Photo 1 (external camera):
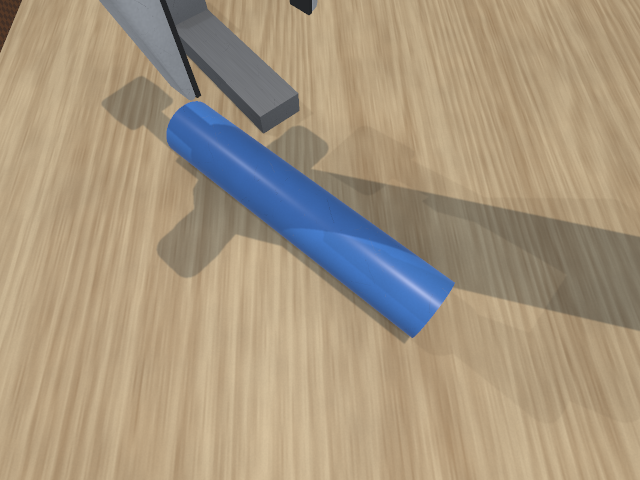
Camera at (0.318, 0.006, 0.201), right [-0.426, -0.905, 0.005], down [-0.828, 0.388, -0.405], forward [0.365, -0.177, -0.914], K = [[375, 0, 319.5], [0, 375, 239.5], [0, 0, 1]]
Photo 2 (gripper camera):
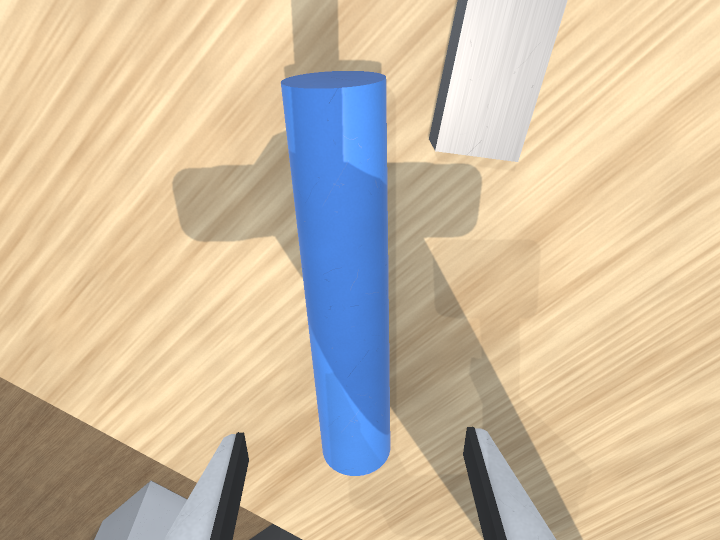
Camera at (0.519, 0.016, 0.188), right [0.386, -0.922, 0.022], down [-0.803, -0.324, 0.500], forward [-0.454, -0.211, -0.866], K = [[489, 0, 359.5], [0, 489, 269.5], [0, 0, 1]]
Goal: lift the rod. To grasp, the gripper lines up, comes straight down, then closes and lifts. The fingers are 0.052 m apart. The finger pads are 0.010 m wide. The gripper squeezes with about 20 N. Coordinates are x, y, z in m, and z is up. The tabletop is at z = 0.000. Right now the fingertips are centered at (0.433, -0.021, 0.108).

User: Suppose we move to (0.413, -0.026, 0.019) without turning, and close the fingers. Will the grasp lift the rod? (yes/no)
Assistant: yes

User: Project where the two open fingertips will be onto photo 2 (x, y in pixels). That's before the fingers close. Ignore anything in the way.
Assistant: (283, 304) and (407, 302)

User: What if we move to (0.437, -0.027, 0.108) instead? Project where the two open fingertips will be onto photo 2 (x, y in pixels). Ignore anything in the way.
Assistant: (273, 439) and (491, 434)

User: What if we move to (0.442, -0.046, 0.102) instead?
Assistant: (356, 426) and (562, 421)
